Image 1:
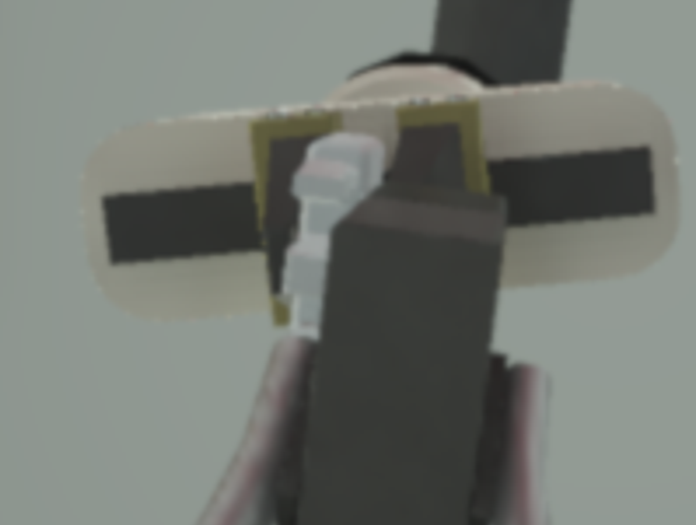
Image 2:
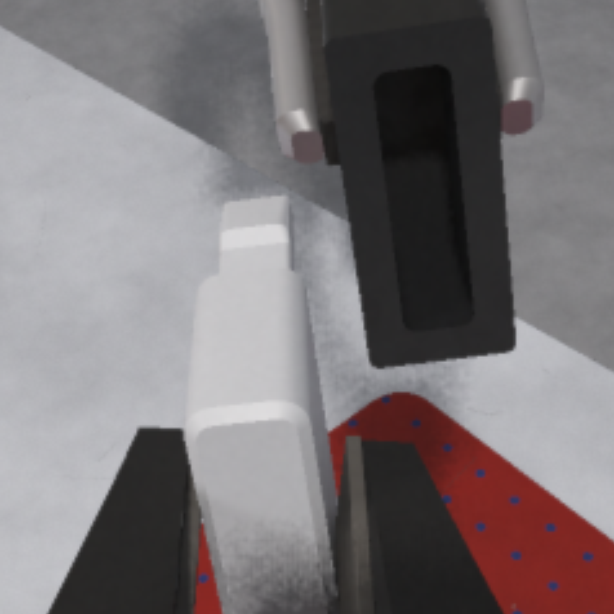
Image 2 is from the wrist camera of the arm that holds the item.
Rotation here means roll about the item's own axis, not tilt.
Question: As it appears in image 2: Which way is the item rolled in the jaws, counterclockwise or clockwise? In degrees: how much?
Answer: Counterclockwise, 12°
